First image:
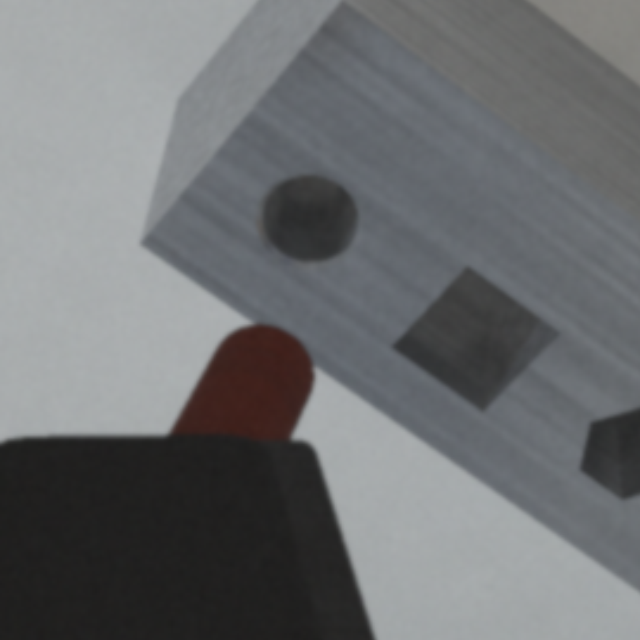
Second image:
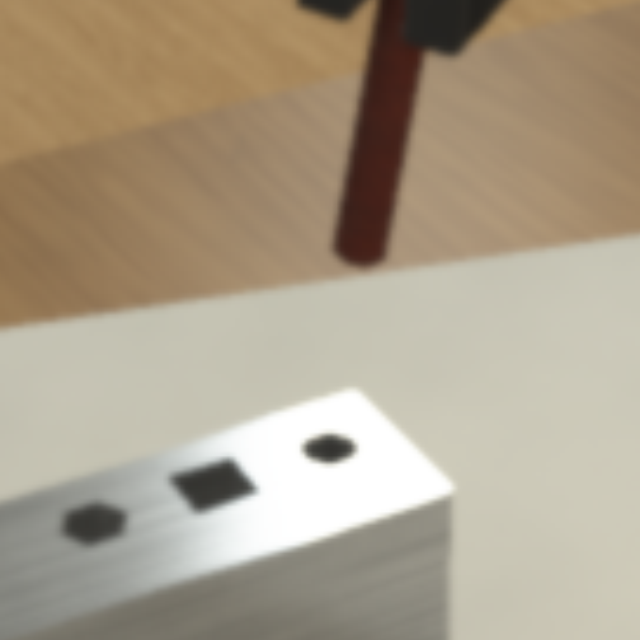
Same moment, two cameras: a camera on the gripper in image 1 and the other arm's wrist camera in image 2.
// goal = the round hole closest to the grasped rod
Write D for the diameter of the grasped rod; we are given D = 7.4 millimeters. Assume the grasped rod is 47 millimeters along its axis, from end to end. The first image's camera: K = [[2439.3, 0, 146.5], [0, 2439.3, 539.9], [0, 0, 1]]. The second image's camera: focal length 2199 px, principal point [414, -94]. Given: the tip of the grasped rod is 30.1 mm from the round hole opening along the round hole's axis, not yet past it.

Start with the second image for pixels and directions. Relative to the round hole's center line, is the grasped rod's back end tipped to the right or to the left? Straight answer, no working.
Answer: right

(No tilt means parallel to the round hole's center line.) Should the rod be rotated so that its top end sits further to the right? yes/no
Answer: no

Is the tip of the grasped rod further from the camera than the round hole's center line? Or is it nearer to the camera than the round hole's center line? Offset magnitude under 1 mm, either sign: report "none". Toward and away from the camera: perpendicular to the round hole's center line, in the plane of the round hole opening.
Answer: none

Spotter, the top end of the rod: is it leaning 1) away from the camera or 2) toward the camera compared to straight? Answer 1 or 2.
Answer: 1
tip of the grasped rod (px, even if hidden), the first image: [265, 368]
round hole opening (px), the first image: [310, 221]
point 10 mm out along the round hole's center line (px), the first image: [301, 281]
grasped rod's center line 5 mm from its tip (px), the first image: [251, 396]
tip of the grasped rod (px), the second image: [358, 257]
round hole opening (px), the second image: [329, 448]
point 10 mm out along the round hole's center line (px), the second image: [328, 385]
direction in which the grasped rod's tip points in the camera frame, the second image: [-0.17, 0.94, 0.29]
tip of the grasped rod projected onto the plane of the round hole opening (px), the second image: [358, 450]
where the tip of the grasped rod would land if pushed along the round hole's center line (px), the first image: [295, 177]

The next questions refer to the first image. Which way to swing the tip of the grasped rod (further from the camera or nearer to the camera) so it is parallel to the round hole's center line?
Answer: nearer
